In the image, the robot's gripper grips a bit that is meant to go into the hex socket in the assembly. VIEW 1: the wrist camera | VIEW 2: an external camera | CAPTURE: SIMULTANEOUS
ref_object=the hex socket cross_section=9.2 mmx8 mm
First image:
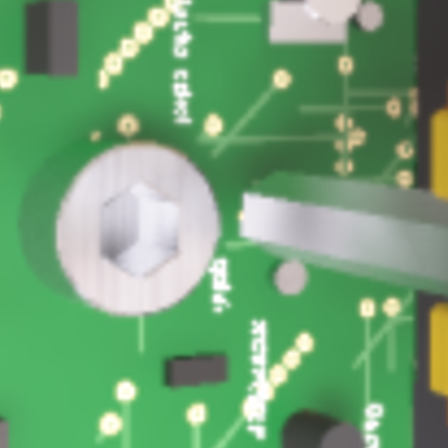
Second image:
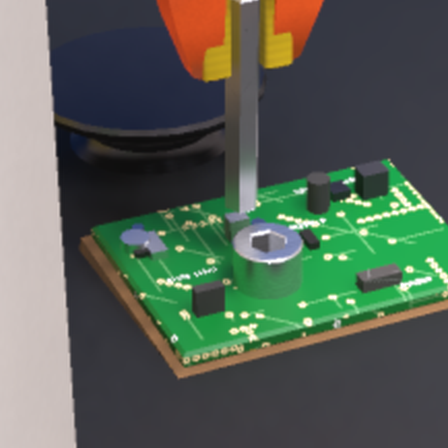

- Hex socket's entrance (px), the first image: [141, 230]
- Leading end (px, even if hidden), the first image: [274, 213]
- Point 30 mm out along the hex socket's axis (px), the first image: [285, 263]
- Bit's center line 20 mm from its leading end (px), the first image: [363, 229]
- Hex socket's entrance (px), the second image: [267, 241]
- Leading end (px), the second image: [241, 204]
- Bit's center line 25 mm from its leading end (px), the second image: [241, 118]
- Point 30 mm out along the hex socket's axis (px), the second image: [267, 133]
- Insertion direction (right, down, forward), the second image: [-0.05, 0.74, 0.67]
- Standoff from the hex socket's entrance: 3.3 mm
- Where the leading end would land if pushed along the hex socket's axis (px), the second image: [241, 215]
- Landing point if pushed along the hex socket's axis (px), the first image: [259, 210]

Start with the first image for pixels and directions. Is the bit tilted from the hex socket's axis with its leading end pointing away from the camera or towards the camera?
Away

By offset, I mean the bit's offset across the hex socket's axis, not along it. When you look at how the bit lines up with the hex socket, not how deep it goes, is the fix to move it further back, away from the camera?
No

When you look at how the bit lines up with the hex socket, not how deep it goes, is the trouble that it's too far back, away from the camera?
Yes

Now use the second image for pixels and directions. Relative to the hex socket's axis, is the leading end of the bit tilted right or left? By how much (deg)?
Left, 1°

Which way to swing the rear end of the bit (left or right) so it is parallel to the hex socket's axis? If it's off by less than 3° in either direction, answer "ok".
ok
